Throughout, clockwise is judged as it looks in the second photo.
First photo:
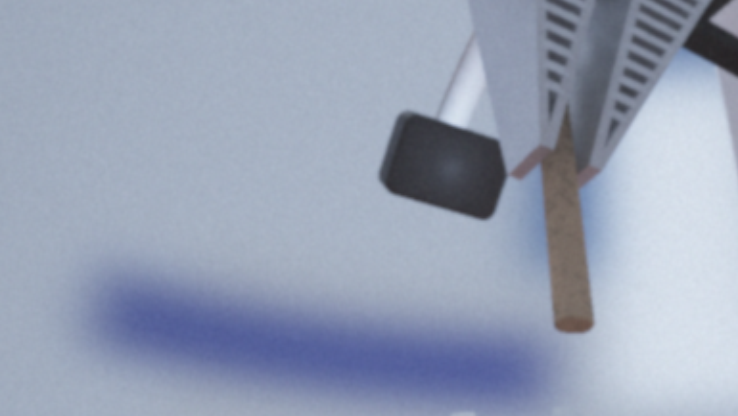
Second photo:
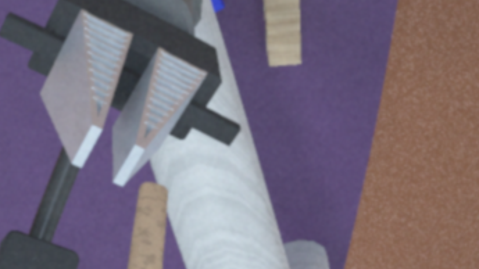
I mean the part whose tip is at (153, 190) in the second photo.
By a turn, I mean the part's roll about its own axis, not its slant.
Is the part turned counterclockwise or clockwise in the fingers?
clockwise
